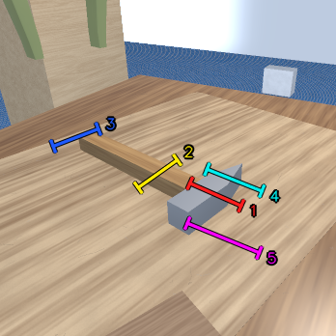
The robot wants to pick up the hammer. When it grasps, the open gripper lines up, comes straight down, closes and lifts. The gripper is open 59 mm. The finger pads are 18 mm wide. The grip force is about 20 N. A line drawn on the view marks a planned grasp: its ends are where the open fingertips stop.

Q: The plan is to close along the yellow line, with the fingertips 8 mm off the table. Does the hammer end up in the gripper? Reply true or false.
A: true
